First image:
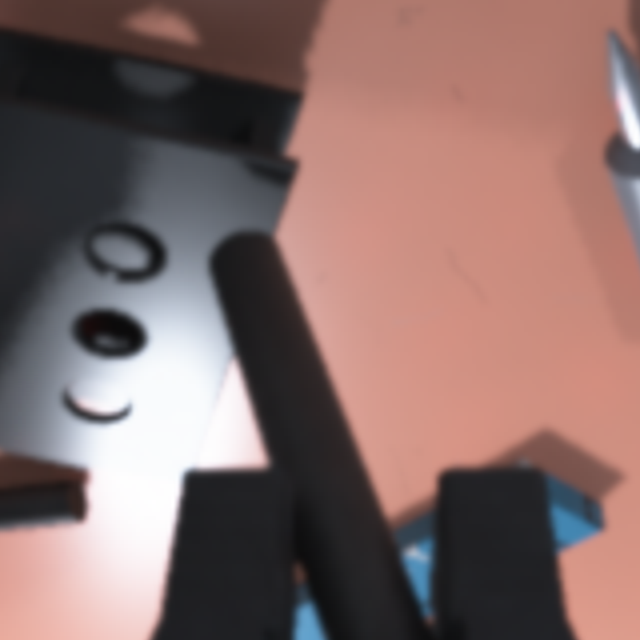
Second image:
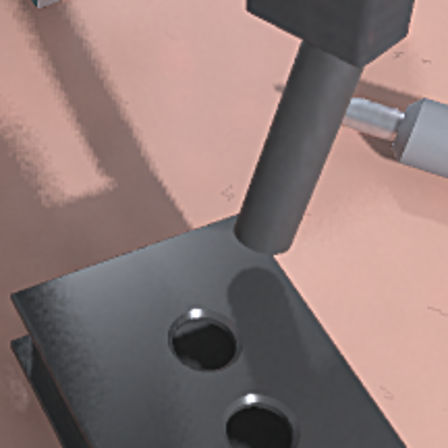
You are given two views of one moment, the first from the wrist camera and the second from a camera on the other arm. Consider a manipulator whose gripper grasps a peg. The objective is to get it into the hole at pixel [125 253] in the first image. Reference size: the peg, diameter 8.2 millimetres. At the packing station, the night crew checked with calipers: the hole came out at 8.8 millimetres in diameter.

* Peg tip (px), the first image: (244, 260)
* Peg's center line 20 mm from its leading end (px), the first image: (289, 388)
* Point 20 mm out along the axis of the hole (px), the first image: (96, 388)
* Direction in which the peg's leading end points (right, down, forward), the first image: [-0.29, -0.68, 0.67]
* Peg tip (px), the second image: (262, 236)
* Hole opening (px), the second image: (205, 340)
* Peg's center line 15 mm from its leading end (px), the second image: (298, 142)
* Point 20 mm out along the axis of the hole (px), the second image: (230, 249)
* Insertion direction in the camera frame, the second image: [0.00, 0.52, 0.85]
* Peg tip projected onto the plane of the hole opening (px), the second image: (254, 262)
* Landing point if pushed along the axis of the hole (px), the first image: (248, 223)
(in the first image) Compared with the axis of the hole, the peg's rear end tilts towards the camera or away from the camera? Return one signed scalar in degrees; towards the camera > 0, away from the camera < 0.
+10
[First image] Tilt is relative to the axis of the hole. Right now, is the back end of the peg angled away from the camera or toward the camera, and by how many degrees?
Toward the camera, 10 degrees
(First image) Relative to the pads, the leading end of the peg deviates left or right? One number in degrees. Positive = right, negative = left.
-17
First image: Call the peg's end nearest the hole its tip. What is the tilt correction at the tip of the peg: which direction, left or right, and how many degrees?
Right, 15°
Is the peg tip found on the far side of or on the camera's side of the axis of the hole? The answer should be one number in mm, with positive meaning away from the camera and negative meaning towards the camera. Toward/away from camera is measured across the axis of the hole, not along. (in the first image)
-8.0
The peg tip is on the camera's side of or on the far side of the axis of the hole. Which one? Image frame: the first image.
Camera's side
